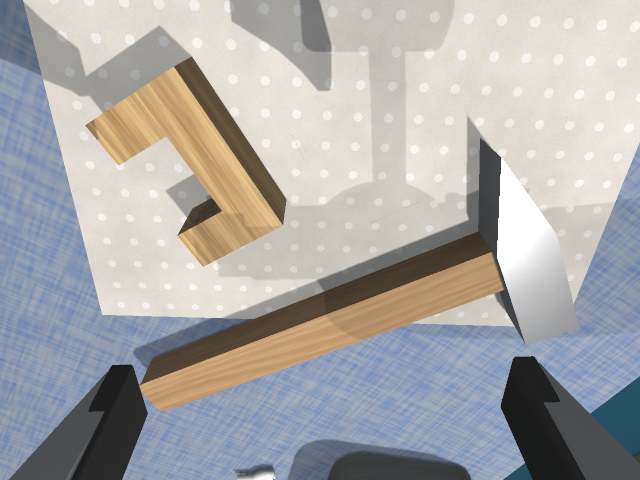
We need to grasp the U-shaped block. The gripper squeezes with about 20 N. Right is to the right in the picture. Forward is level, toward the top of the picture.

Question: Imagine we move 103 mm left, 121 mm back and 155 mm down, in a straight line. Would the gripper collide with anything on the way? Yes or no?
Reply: Yes
